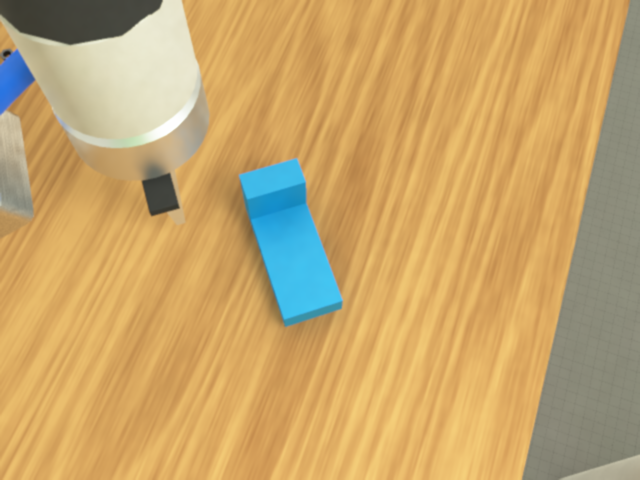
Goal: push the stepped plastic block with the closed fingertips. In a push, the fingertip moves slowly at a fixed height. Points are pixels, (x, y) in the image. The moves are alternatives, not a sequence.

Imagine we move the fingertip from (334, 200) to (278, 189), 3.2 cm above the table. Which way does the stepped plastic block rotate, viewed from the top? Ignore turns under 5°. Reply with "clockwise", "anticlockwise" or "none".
anticlockwise

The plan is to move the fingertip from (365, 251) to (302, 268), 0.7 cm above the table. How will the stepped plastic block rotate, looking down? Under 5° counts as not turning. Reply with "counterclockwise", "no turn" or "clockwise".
clockwise

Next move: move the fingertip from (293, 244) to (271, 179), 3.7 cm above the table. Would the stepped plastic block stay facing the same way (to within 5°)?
Yes

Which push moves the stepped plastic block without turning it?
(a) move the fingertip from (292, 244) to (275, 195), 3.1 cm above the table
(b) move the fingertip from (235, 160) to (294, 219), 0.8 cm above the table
(a)

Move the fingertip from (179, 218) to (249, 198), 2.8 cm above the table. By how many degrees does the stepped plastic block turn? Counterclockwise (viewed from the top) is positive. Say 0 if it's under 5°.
-6

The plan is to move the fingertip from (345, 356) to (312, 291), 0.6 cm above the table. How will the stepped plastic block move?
It slides along with almost no turn.
